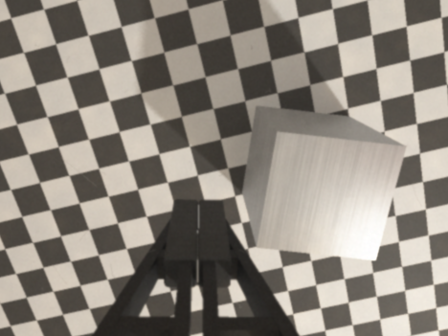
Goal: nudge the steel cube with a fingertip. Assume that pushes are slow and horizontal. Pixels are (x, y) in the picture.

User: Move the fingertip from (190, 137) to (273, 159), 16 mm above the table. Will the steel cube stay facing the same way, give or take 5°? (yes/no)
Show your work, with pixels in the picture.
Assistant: In the picture, it goes mostly right.
The center of mass is at (308, 174). Projected to the push's height, it's at (303, 166).
The push's line passes through the center of mass.
Pushing right, through the center of mass, slides it with almost no turn.
Answer: yes
